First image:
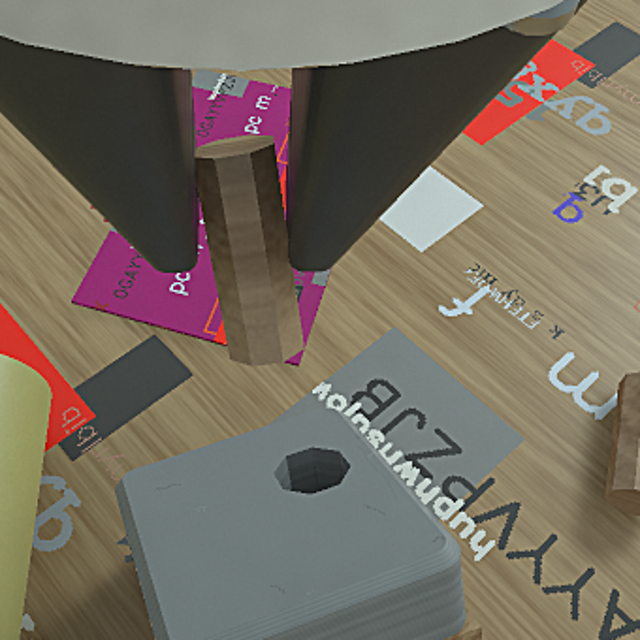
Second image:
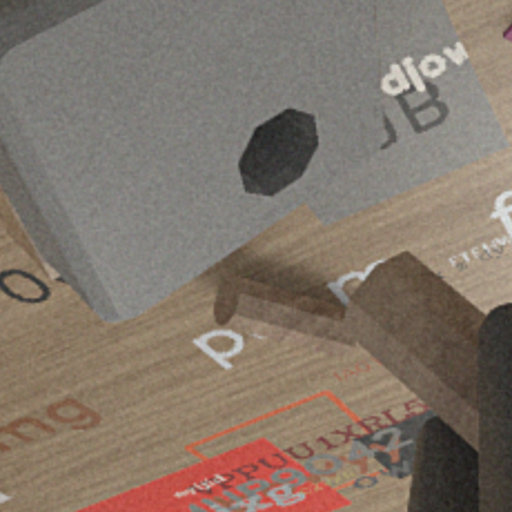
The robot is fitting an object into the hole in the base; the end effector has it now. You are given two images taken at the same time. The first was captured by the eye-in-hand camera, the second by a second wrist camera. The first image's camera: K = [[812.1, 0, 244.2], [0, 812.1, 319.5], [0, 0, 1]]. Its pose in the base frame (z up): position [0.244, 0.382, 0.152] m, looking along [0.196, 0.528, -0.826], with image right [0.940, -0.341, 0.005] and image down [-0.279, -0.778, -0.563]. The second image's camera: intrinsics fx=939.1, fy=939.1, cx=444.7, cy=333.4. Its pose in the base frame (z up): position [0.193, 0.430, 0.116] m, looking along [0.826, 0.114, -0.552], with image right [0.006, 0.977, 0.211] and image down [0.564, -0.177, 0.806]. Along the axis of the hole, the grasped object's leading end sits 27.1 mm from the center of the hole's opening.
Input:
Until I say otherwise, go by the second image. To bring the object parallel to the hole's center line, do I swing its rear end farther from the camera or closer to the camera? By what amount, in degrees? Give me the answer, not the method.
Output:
1° closer

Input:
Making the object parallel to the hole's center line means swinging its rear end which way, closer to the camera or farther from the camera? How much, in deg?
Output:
1° closer

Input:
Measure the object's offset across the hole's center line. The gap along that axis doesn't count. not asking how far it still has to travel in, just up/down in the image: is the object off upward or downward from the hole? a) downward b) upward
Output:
a

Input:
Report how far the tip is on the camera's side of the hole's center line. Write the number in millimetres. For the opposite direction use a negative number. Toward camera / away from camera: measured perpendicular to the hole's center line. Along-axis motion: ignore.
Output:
+8.2

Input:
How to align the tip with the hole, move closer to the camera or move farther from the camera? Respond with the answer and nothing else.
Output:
Farther

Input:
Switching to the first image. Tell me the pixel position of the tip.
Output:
(266, 347)

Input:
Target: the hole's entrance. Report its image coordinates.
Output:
(311, 469)

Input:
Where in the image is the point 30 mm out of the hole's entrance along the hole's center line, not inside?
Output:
(281, 296)

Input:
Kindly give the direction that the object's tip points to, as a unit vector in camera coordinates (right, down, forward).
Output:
[0.16, 0.90, 0.41]

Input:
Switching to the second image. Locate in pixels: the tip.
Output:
(382, 294)

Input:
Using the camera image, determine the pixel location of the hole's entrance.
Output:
(279, 153)

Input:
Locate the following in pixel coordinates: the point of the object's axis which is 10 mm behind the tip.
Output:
(454, 356)

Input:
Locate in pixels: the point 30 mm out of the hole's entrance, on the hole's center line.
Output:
(459, 299)

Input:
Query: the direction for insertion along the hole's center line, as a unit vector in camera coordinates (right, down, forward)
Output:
[-0.70, -0.59, 0.41]

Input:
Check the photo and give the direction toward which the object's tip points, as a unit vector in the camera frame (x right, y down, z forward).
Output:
[-0.70, -0.60, 0.39]

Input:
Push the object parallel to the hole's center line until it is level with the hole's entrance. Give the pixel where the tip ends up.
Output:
(217, 154)

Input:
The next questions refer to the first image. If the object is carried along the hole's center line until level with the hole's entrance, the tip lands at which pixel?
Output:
(297, 509)

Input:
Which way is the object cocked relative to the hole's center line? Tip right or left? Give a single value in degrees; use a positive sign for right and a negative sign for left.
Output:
-1
